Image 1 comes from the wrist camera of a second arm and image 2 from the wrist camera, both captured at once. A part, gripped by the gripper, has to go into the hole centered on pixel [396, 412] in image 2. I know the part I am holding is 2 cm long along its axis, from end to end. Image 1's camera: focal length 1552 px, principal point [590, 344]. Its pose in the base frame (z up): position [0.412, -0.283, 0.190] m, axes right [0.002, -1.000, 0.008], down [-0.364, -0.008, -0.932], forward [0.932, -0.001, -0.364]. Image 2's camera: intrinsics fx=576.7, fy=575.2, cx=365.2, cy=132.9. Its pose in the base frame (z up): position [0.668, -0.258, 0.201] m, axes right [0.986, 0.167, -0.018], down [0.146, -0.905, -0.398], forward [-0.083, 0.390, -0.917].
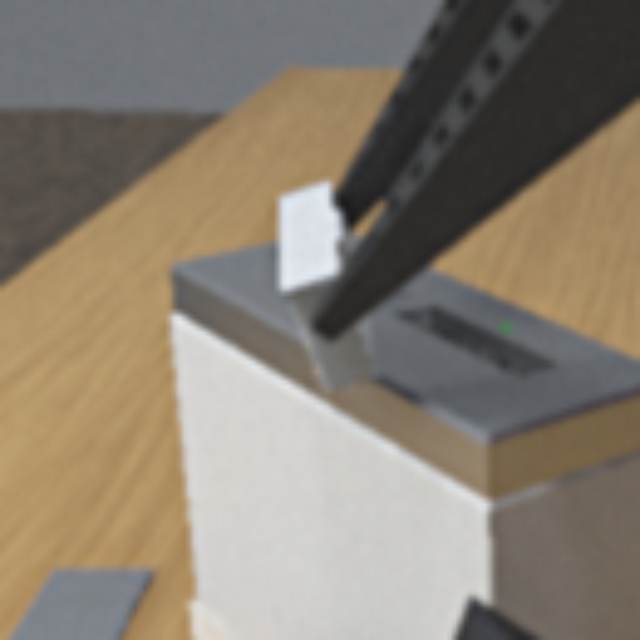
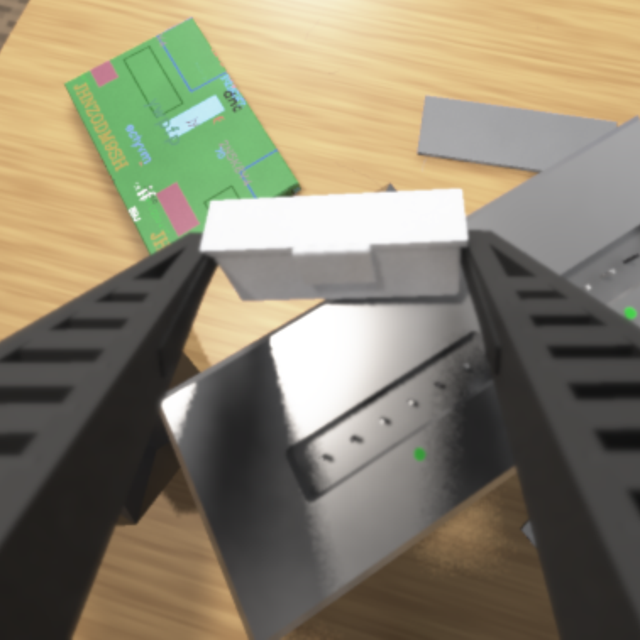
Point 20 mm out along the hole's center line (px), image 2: [401, 418]
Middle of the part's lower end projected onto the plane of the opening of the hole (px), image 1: [348, 362]
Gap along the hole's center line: 5 mm
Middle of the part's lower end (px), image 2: [348, 276]
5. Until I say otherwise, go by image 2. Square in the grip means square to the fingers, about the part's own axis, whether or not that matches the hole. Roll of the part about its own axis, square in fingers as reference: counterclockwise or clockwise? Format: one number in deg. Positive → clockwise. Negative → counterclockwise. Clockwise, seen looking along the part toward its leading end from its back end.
1
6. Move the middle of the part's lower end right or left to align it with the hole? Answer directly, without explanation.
Right
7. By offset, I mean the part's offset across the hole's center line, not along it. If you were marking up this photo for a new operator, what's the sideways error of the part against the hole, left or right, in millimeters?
Left, 8 mm
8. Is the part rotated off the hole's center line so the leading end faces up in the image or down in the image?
Down
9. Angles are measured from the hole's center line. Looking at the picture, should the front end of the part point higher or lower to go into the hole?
higher
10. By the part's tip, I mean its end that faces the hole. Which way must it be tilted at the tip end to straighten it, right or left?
left
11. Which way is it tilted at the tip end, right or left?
right
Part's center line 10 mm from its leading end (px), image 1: [327, 284]
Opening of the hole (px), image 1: [473, 338]
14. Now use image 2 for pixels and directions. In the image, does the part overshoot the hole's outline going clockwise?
Yes.
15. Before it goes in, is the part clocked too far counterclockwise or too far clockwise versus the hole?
clockwise
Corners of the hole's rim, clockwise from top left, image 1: [391, 314], [432, 304], [562, 365], [519, 377]
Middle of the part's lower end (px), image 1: [346, 334]
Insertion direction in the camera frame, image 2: [0.02, 0.40, 0.92]
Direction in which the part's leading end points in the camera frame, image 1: [0.26, 0.84, 0.47]
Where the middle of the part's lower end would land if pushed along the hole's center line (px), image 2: [349, 281]
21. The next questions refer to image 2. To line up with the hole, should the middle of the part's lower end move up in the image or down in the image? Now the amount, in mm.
22 mm down
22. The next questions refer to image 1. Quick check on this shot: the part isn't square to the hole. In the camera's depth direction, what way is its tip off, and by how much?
Away from the camera, 6°
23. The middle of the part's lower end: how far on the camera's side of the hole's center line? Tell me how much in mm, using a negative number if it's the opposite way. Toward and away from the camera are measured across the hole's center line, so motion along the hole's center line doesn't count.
9
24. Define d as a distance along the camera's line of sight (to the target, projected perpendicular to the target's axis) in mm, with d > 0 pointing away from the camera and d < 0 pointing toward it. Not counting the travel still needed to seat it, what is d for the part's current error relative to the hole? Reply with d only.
-9
